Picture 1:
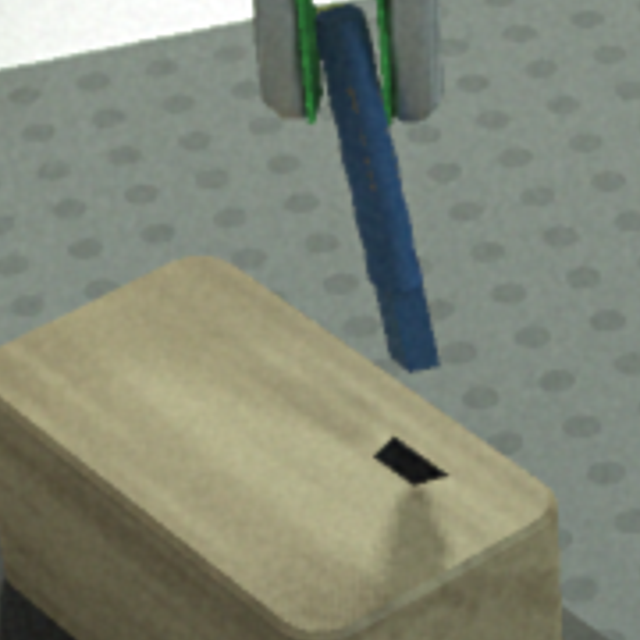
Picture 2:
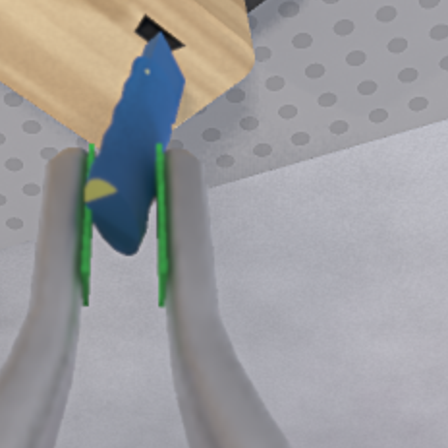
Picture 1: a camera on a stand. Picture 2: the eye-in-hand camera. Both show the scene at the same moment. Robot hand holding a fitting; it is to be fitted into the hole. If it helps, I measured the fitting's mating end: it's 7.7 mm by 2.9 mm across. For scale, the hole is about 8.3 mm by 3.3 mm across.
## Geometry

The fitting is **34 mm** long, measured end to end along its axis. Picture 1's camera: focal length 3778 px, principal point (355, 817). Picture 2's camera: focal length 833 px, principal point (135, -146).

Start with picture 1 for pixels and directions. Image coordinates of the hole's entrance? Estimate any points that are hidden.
(407, 463)
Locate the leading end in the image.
(413, 361)
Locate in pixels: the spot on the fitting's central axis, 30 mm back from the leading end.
(347, 56)
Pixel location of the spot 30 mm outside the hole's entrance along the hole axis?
(387, 200)
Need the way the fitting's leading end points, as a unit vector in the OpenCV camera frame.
[0.21, 0.88, 0.43]
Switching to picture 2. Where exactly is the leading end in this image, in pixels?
(164, 58)
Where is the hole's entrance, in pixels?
(157, 36)
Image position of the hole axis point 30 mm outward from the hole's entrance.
(163, 208)
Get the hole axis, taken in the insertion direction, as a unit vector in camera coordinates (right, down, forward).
[0.00, -0.47, 0.88]
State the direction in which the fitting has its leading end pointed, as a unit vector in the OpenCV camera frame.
[0.18, -0.22, 0.96]
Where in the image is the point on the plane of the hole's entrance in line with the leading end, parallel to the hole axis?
(162, 15)
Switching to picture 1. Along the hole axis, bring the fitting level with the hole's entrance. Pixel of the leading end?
(418, 437)
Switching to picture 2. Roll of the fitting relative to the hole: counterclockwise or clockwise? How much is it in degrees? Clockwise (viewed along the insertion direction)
Clockwise, 17 degrees
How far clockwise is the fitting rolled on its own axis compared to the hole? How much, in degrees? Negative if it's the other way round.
17
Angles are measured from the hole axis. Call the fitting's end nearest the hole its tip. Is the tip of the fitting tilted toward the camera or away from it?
away
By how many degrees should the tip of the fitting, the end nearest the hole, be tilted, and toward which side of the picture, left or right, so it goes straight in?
10° to the left
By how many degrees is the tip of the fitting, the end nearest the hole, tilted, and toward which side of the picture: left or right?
10° to the right
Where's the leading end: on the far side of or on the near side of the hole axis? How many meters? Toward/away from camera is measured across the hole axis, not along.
Near side, 0.004 m
